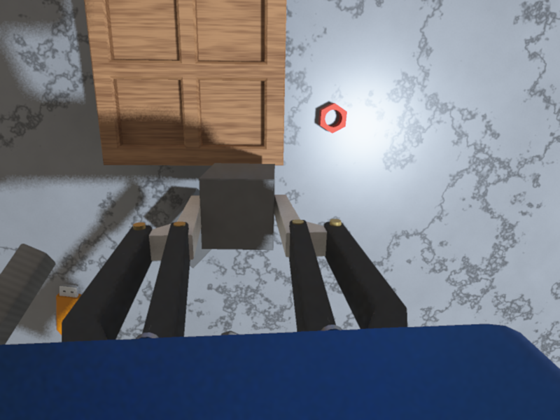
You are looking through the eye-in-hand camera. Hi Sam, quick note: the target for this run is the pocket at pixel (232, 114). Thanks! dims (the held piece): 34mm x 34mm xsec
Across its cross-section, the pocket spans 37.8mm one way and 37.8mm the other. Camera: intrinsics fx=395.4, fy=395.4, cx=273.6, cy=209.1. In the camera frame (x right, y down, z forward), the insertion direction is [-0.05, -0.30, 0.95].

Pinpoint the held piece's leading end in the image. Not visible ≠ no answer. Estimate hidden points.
[245, 192]
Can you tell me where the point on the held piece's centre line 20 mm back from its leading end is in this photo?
[242, 201]
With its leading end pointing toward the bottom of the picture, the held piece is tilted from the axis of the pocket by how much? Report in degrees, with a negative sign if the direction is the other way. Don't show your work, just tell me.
2
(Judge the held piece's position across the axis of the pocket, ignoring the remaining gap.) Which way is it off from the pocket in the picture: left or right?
Right
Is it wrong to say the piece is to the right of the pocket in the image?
No
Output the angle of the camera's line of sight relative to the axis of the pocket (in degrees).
5
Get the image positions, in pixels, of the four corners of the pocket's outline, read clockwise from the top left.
[198, 79], [264, 80], [264, 146], [201, 146]
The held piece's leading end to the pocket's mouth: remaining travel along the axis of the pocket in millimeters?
Unclear from nearly end-on: roughly 5 to 30 mm. A look from the side would settle it.
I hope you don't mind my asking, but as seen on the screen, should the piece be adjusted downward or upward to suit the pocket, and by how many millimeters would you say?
Upward, 42.9 mm
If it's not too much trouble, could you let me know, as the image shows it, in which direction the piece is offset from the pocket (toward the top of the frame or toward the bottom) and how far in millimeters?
Toward the bottom of the frame, 42.9 mm
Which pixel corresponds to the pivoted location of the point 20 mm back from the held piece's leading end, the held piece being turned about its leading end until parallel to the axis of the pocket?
[244, 202]
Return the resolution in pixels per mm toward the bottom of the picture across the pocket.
1.8
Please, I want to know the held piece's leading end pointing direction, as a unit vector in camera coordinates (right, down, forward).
[0.01, -0.26, 0.96]
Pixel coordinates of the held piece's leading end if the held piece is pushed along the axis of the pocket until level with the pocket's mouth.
[245, 185]
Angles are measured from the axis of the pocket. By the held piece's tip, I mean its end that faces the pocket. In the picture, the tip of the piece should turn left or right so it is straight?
left
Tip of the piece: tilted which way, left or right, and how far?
3° to the right
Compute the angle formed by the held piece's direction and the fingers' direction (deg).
7
